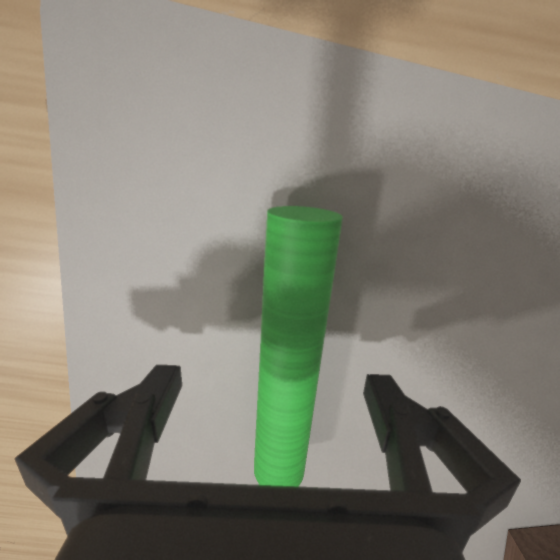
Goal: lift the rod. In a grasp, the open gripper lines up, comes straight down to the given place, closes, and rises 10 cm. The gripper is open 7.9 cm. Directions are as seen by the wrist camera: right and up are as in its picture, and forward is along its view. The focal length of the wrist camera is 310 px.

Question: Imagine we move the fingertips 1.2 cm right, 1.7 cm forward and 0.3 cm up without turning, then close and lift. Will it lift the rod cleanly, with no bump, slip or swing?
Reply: Yes
